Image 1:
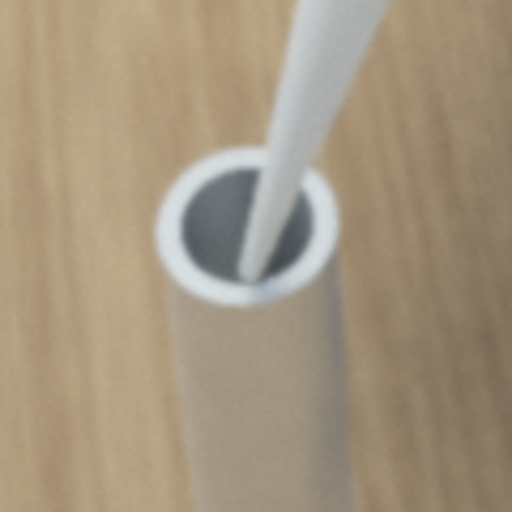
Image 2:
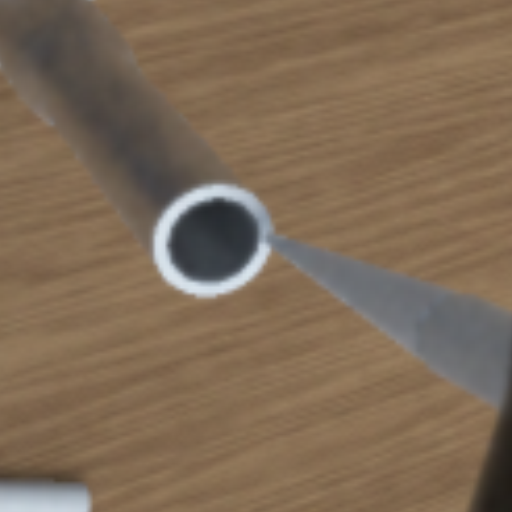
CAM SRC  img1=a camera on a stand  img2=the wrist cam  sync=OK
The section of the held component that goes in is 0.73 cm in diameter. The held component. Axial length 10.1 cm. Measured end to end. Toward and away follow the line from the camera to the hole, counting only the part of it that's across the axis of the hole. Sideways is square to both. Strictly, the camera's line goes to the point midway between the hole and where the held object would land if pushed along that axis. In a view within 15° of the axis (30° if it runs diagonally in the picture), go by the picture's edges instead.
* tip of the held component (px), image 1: [249, 273]
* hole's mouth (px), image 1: [247, 224]
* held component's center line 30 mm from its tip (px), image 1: [328, 42]
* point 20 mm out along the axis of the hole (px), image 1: [232, 74]
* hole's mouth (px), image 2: [214, 241]
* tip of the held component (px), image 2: [270, 239]
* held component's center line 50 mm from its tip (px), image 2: [460, 336]
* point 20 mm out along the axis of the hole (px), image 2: [276, 317]
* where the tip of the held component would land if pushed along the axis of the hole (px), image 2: [263, 230]
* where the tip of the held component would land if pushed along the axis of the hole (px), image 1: [251, 290]
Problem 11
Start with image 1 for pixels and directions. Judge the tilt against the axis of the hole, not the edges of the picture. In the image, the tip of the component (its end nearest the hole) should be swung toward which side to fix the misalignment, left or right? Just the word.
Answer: right
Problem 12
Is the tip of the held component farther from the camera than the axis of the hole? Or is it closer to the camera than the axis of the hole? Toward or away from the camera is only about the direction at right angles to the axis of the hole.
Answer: closer
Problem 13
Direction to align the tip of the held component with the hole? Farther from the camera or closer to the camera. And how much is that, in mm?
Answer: farther, 5.7 mm
